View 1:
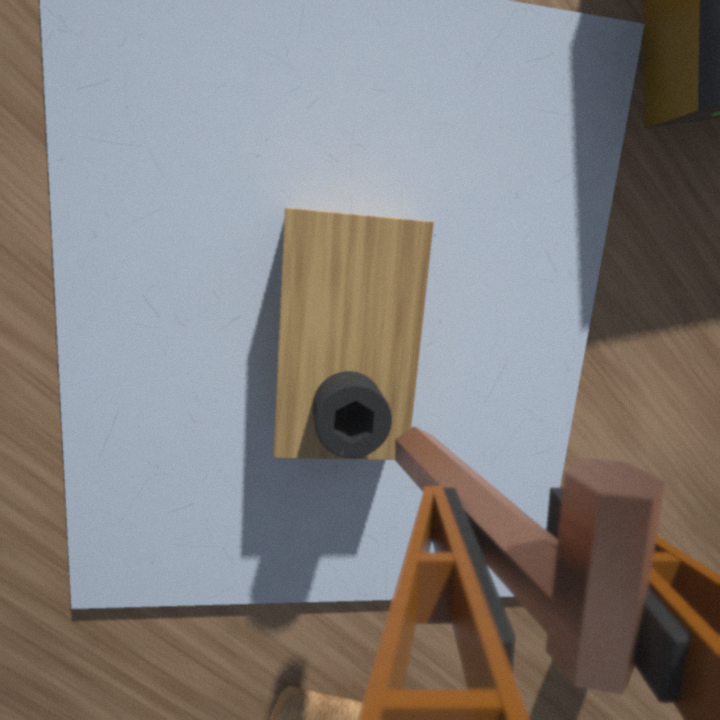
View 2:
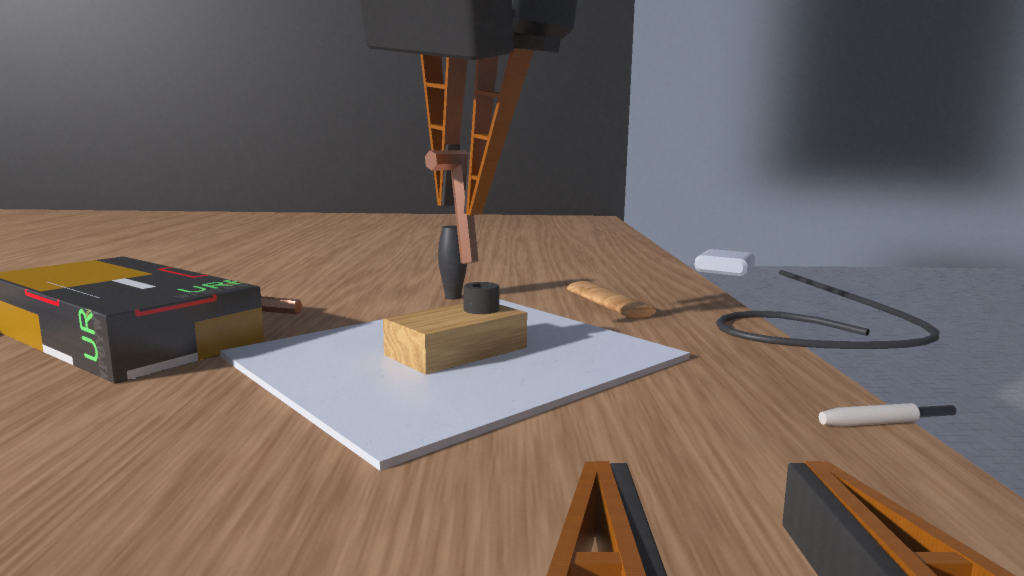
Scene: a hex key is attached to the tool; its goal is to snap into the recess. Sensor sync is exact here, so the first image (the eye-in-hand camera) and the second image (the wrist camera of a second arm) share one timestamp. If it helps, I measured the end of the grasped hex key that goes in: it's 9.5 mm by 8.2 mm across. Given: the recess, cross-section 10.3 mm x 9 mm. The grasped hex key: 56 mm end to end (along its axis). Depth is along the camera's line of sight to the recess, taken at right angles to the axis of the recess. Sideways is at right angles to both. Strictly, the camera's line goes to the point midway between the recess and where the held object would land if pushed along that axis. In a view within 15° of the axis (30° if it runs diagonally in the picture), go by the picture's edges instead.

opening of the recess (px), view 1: [354, 422]
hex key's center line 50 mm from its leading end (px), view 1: [587, 616]
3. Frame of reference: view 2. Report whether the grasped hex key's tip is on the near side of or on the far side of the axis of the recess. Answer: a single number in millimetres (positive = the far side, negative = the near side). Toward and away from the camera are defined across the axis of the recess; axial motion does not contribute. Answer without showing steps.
10
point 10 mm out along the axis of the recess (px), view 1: [360, 439]
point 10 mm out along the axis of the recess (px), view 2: [481, 265]
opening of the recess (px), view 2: [481, 285]
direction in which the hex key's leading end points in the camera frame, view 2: [0.10, 0.99, 0.10]
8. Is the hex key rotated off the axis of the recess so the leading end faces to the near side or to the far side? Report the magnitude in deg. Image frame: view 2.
near side, 7°
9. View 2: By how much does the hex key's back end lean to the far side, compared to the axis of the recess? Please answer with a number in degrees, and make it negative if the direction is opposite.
7
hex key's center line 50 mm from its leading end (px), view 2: [459, 162]
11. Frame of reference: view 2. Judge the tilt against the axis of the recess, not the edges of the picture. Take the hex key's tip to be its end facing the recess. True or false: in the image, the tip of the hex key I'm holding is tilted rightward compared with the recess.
True
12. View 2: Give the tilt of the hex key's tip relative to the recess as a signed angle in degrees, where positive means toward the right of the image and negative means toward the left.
+6°
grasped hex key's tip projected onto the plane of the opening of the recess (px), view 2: [469, 281]
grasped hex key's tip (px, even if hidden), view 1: [412, 446]
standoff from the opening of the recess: 9 mm
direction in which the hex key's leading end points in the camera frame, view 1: [-0.30, -0.22, 0.93]
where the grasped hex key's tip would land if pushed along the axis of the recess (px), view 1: [402, 430]
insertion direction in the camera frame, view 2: [-0.01, 0.98, 0.22]
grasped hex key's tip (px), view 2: [469, 262]
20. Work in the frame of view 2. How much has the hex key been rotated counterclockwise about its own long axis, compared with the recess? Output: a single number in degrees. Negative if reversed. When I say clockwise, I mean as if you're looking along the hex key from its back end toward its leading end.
5
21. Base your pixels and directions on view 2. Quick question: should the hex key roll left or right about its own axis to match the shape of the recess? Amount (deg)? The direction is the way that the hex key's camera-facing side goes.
left, 5°
